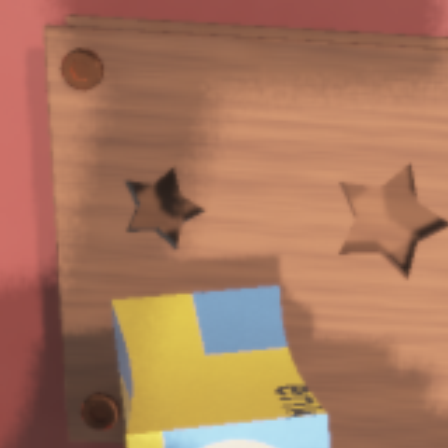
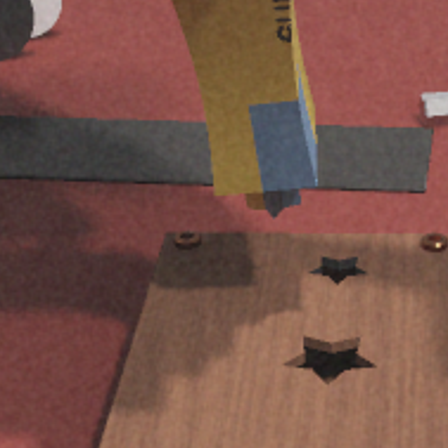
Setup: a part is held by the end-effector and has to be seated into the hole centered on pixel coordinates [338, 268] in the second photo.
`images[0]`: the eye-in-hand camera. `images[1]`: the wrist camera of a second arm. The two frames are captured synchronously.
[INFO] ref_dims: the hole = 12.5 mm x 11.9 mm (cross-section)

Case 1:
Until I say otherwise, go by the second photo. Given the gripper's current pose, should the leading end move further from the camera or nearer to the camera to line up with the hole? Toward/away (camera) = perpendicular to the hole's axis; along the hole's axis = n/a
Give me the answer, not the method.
Further
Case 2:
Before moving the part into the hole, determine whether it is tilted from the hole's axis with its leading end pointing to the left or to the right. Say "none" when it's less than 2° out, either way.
Right
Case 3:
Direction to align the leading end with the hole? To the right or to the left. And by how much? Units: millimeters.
Right, 12.0 mm
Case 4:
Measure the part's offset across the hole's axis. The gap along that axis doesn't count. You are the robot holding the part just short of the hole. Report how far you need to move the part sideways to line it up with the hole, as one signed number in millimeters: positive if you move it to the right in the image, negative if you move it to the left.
+12.0 mm
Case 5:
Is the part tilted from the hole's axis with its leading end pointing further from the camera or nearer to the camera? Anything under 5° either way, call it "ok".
Further
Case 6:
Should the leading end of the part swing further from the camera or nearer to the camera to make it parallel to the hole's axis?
Nearer
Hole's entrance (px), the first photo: (161, 208)
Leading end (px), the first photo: (194, 325)
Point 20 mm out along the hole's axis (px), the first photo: (127, 242)
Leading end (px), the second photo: (274, 200)
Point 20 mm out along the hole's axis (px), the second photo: (337, 177)
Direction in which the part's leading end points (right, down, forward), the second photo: [0.11, 0.59, 0.80]
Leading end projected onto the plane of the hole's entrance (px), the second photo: (278, 289)
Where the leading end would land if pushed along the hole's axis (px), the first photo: (221, 287)
